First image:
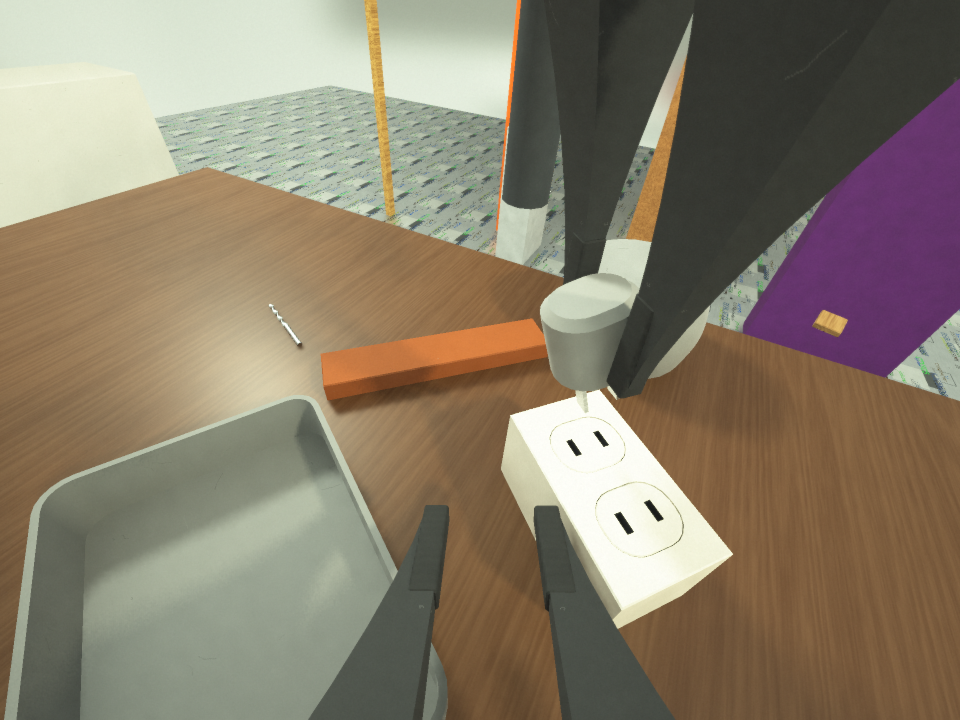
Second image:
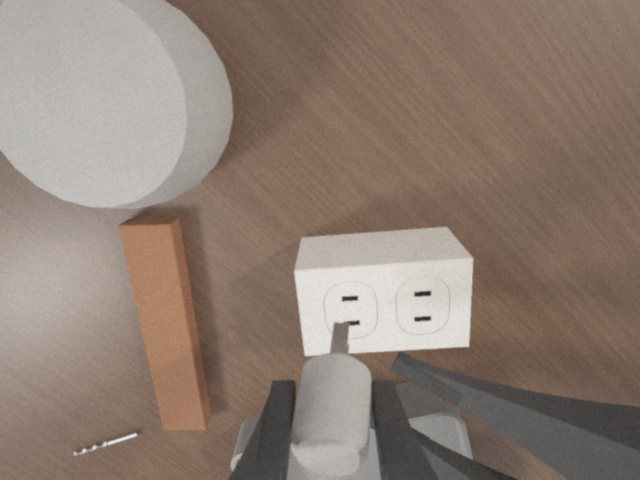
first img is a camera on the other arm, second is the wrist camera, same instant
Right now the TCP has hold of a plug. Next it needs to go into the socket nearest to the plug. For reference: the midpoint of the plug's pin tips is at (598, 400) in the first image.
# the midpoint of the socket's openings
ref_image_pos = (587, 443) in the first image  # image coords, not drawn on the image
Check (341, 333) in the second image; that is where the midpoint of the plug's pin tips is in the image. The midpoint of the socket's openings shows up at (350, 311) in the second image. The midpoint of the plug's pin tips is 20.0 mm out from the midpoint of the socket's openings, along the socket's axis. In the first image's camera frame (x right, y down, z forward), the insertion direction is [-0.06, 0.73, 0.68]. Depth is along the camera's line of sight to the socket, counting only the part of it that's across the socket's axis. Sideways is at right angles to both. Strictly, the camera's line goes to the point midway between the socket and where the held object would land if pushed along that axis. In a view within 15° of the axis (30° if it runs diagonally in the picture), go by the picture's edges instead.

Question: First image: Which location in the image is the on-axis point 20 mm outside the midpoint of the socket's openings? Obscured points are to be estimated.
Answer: (601, 410)
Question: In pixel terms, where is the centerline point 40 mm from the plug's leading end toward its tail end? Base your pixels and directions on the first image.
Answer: (590, 316)
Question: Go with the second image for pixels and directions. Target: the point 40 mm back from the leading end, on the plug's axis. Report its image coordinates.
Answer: (330, 432)
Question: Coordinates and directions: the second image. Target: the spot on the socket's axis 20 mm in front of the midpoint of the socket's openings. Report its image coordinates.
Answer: (352, 336)
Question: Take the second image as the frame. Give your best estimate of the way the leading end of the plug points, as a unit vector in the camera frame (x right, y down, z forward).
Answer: [0.13, -0.60, 0.79]
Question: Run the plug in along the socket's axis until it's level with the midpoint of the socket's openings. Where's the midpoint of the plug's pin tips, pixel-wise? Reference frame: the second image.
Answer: (341, 308)
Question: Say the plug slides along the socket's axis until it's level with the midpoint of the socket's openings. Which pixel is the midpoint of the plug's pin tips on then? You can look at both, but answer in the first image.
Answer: (585, 433)
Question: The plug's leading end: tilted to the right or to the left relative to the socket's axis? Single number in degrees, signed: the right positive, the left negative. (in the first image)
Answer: 16
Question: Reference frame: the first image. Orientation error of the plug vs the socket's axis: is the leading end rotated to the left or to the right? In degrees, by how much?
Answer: Right, 16°
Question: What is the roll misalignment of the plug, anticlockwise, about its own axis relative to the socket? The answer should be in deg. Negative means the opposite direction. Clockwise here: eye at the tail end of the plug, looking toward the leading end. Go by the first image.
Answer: -4
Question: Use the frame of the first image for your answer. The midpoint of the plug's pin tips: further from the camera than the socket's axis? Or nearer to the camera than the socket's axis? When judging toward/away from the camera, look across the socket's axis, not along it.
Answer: Further
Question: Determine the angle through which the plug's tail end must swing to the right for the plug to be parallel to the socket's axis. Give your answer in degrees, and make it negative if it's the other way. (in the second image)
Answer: 7
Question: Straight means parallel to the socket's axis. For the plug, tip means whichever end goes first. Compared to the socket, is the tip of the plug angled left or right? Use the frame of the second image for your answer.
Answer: Right.
